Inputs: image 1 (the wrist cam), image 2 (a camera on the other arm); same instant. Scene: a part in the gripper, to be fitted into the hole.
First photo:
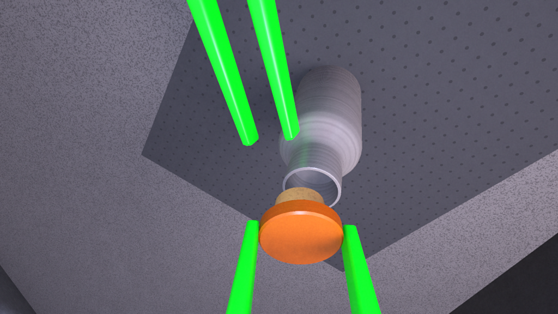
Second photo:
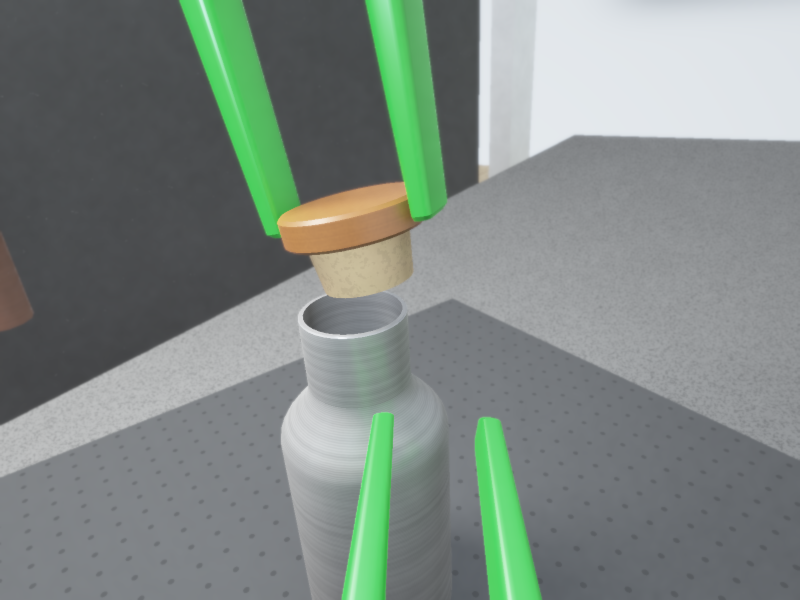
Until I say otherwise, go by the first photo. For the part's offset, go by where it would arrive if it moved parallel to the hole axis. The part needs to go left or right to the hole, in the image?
Right

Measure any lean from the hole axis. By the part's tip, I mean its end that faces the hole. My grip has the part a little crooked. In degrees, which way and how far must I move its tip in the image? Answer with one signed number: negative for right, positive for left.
-10°

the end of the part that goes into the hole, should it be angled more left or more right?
right

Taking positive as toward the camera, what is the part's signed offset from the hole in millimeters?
-3.3 mm
